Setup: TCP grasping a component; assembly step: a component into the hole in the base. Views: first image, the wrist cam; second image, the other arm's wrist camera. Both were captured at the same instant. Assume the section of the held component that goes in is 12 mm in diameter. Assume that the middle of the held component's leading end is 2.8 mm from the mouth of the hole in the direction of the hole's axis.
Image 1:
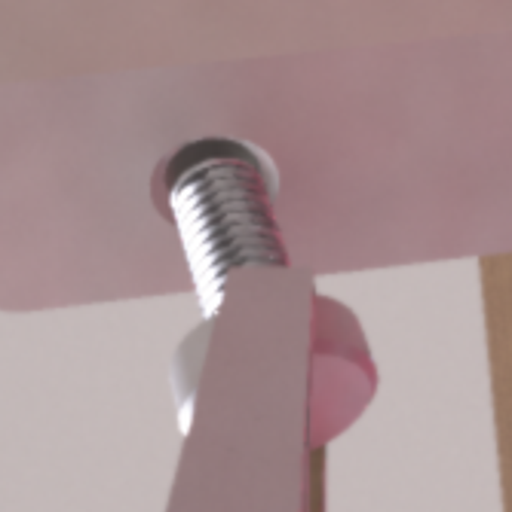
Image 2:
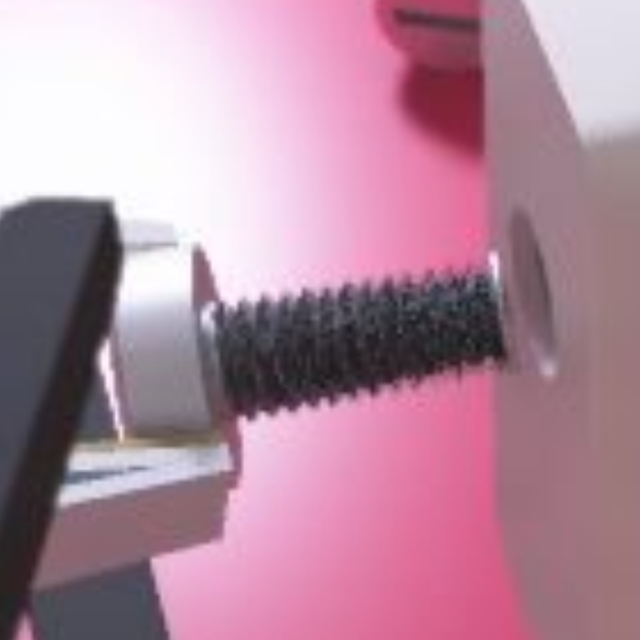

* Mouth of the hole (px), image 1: x=214, y=186
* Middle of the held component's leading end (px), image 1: x=216, y=188
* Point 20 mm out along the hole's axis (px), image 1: x=228, y=291
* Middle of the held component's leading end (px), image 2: x=508, y=312
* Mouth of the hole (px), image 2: x=532, y=291
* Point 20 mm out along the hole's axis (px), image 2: x=321, y=333
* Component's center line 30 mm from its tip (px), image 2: x=185, y=370
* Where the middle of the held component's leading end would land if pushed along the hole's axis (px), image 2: x=538, y=306
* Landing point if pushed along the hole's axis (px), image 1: x=215, y=174
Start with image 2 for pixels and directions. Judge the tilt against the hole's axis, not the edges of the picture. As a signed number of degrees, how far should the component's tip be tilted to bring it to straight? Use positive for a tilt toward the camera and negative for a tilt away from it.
-11°
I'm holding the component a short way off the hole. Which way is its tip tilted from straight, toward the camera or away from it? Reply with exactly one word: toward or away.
toward
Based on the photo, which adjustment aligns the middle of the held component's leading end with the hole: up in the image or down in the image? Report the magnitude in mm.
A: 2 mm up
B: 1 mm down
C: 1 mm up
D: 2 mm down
A
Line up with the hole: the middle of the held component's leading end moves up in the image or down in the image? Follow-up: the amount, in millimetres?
Up, 2 mm
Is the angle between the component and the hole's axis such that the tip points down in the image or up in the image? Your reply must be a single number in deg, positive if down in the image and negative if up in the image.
1
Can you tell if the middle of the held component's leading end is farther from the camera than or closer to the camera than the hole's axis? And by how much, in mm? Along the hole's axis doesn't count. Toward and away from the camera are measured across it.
Closer, 1 mm
